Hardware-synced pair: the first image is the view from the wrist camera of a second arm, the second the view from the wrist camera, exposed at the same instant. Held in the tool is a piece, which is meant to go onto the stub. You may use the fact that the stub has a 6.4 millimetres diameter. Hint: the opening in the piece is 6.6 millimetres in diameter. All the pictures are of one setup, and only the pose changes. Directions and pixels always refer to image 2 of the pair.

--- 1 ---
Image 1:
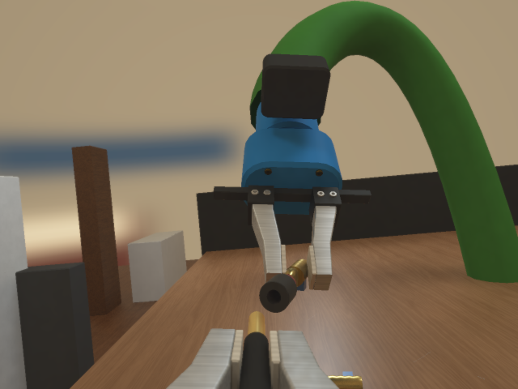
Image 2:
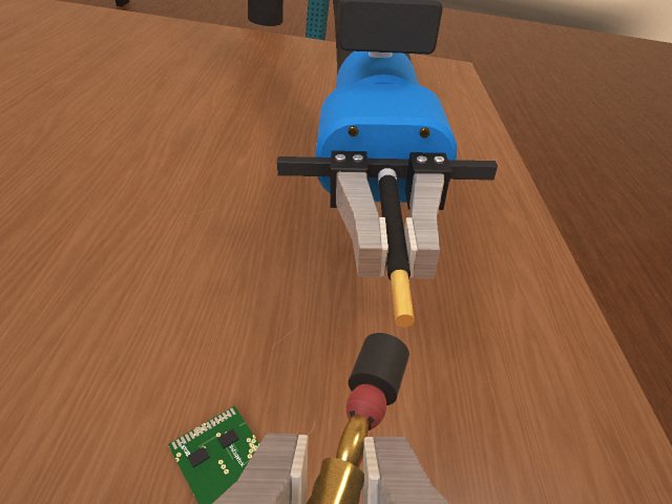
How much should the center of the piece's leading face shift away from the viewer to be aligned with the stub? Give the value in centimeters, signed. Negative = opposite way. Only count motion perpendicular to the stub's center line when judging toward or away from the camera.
0.55
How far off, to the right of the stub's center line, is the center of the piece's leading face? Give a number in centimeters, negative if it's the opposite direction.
-0.66

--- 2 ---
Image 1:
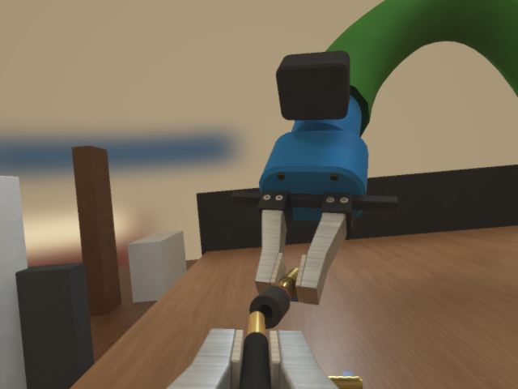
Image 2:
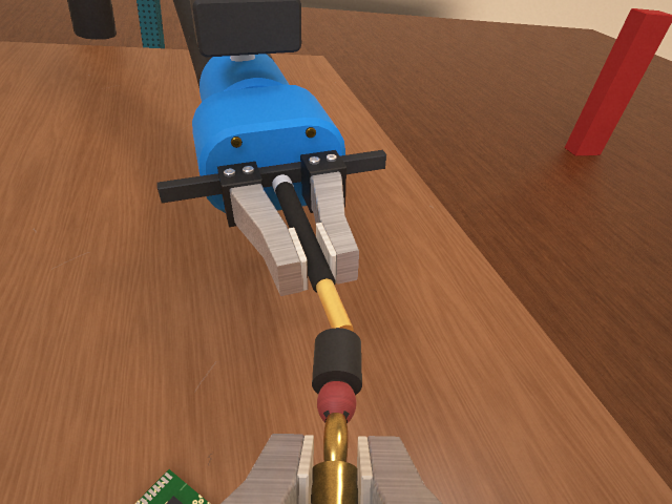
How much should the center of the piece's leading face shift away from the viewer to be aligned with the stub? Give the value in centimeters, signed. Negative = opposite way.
0.22
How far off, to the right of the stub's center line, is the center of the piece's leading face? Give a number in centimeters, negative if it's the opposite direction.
-0.29
